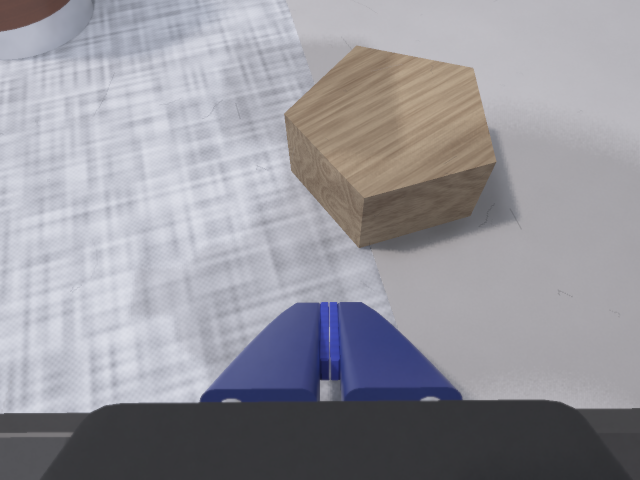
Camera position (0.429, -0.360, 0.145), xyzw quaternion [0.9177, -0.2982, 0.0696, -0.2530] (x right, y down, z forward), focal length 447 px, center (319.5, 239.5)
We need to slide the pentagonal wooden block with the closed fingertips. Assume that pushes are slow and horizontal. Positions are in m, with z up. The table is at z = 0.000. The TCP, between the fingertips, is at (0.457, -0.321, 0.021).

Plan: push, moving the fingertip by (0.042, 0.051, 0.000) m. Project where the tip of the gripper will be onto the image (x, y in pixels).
(339, 140)

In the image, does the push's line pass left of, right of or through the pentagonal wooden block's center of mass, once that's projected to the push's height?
Left of it

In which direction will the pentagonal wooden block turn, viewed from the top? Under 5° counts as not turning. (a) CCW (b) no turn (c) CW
c

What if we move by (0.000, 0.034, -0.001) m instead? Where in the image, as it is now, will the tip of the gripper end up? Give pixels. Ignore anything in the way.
(267, 232)

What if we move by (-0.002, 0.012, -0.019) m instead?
(303, 306)

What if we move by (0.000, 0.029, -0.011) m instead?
(279, 258)

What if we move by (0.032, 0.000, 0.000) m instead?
(411, 254)

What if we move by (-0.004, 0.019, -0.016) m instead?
(287, 292)
